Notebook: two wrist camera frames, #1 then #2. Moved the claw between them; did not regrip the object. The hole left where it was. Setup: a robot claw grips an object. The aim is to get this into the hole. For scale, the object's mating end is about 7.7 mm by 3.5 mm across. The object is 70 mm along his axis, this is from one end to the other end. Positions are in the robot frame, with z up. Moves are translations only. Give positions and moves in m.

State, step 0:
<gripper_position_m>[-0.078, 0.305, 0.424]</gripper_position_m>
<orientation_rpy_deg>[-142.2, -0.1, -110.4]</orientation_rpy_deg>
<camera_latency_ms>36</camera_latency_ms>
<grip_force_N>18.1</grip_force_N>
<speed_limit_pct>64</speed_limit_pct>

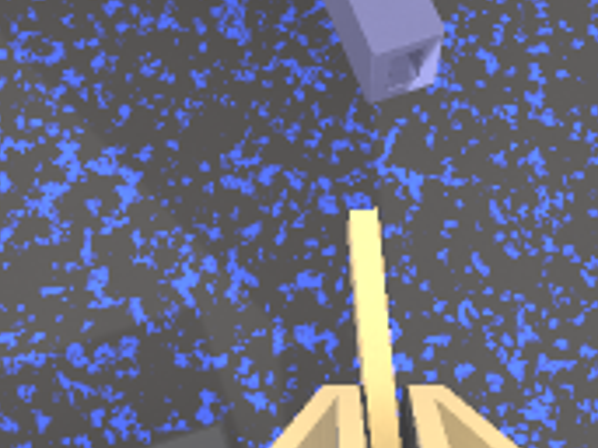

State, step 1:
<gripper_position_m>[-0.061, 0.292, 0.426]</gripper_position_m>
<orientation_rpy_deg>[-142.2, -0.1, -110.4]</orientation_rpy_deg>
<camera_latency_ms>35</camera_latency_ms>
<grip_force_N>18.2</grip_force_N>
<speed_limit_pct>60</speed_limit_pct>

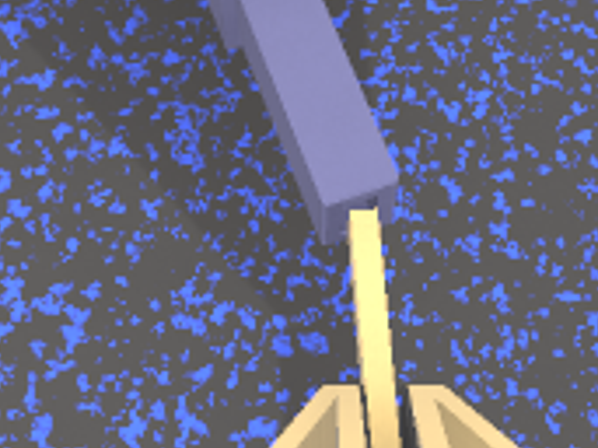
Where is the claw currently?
[-0.061, 0.292, 0.426]
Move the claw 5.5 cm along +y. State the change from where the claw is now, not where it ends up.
[0.000, 0.055, 0.000]
